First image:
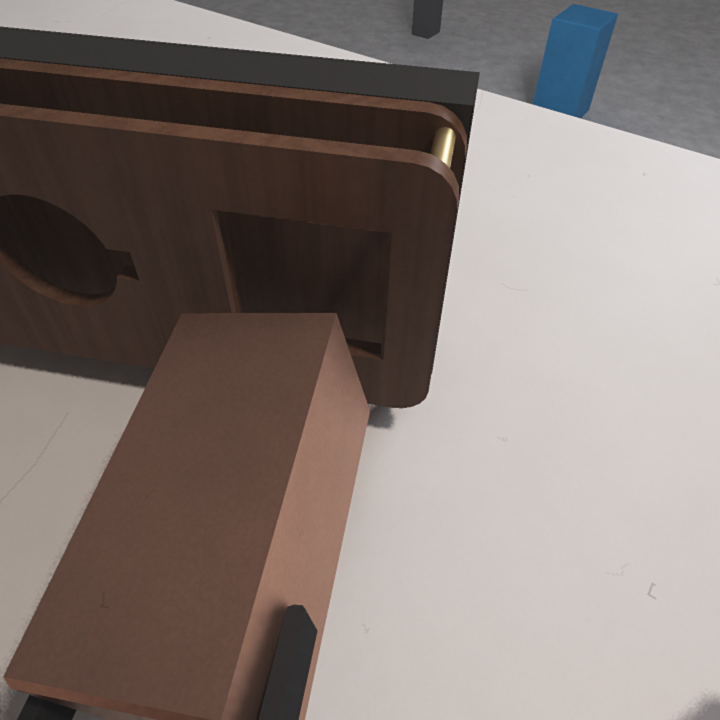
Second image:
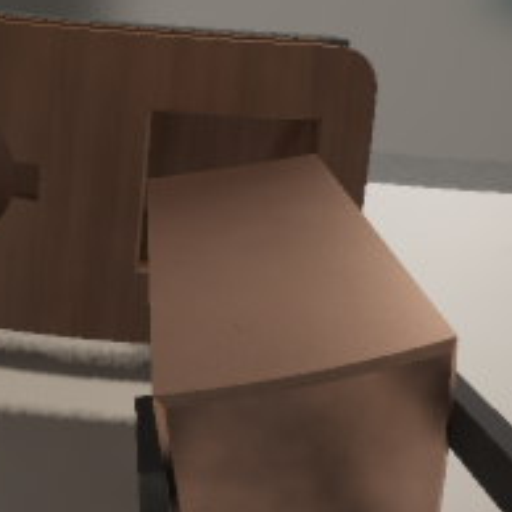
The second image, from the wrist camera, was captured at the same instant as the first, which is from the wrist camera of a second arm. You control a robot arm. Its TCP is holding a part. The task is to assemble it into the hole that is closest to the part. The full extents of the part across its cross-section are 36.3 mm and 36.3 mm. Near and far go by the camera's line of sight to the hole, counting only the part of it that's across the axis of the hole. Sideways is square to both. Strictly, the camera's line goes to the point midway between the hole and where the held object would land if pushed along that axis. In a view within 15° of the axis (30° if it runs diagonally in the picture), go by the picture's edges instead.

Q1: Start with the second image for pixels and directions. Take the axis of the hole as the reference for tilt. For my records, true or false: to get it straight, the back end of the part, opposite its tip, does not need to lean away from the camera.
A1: True
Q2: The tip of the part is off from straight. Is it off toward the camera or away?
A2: toward
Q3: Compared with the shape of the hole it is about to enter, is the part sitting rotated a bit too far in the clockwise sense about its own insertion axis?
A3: No
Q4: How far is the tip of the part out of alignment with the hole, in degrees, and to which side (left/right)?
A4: 2 degrees, right
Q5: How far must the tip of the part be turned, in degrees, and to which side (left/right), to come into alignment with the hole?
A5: 2 degrees, left
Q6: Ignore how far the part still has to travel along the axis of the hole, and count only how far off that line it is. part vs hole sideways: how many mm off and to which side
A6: 1.5 mm, left
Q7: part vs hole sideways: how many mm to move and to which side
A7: 1.5 mm, right
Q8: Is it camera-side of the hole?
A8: No.
